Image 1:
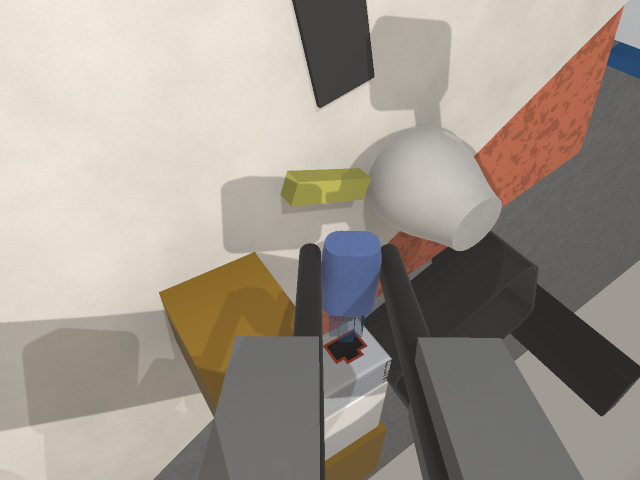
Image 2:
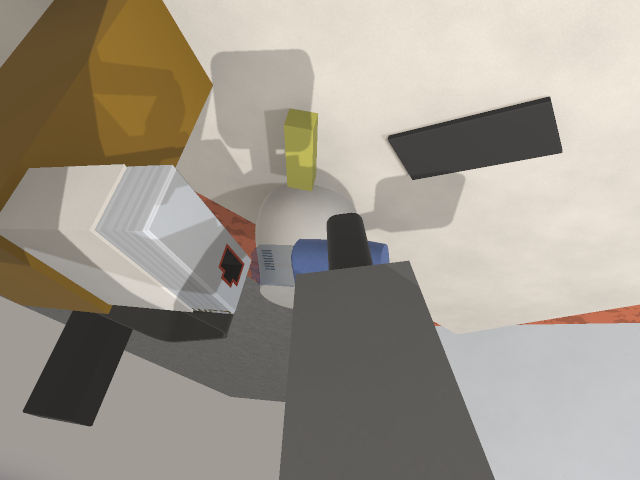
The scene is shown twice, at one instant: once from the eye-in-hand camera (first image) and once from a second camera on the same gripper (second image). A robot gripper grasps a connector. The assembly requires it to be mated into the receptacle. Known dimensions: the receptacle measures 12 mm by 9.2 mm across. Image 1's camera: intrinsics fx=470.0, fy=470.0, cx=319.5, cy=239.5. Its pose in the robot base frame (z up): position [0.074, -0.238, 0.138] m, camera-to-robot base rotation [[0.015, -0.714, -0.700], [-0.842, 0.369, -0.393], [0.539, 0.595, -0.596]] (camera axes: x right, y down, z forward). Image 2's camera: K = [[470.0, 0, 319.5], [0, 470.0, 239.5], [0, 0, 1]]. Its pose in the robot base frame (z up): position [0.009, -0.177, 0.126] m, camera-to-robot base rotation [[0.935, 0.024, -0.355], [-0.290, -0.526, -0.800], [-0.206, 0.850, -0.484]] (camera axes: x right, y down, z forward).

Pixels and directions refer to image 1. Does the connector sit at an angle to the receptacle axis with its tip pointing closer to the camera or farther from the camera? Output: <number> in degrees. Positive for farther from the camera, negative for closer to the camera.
0
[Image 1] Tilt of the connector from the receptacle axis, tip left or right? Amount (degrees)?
0°
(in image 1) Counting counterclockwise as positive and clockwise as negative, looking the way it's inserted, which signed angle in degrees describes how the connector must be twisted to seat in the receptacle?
33°
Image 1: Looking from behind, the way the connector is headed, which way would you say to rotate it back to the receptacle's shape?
Counterclockwise.
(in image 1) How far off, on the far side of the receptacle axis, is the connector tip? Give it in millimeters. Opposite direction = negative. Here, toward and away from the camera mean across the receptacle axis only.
0.6
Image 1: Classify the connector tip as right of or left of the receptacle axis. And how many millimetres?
left, 0.6 mm
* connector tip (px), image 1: (345, 329)
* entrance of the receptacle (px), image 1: (345, 345)
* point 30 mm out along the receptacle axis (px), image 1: (350, 294)
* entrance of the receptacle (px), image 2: (232, 265)
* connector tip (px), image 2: (258, 264)
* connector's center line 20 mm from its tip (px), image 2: (314, 267)
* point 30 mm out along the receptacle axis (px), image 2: (314, 269)
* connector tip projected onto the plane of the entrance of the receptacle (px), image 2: (232, 263)
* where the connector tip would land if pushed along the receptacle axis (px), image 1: (343, 344)
